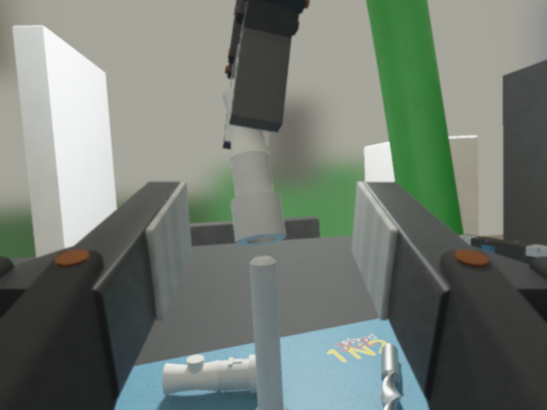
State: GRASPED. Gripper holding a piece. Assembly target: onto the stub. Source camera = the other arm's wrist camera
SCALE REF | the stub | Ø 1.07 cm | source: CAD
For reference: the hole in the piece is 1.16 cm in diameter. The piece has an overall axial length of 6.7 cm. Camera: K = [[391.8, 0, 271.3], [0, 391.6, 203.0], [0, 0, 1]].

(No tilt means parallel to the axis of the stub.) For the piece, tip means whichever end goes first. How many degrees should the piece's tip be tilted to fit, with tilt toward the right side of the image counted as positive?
-5°

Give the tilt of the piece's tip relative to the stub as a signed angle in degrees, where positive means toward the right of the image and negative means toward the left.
+5°

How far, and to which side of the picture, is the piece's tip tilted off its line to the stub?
5° to the right

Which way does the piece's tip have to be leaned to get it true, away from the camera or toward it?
Away
